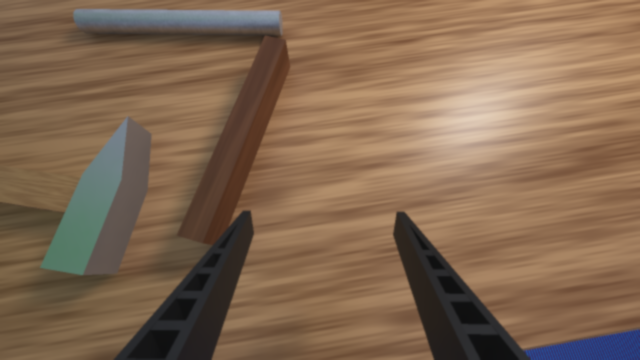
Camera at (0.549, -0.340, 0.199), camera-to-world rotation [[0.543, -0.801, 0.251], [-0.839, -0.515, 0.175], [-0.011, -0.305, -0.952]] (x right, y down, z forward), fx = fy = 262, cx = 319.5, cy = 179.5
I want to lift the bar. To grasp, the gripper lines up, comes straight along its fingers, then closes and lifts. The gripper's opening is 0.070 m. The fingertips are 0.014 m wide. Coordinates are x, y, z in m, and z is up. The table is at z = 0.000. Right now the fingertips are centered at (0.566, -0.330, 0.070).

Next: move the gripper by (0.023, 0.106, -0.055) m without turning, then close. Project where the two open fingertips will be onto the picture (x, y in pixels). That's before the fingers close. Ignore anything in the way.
(180, 135) and (269, 135)

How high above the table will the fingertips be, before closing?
0.015 m

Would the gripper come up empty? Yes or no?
No

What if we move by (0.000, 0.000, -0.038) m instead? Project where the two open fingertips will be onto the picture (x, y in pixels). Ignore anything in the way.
(267, 231) and (379, 232)

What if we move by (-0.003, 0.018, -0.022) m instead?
(234, 215) and (355, 216)

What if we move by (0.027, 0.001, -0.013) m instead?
(286, 184) and (410, 185)

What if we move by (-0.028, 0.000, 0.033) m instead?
(180, 275) and (381, 277)

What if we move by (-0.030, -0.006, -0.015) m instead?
(234, 282) and (370, 283)

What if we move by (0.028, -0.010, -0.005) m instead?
(301, 188) and (434, 189)

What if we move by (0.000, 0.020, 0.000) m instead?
(221, 201) and (359, 202)
